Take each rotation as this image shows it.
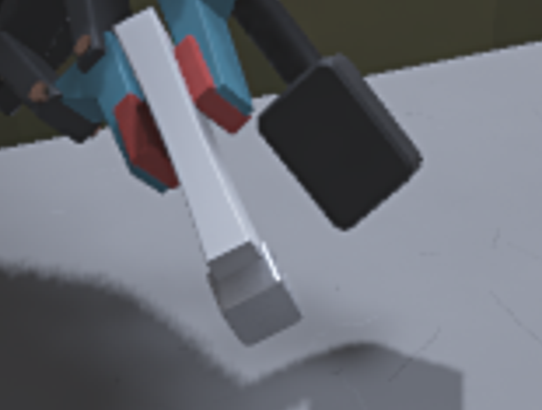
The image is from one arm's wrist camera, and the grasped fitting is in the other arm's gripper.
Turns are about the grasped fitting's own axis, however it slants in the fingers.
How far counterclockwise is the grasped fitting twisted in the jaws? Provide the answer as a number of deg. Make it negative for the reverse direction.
-19.8
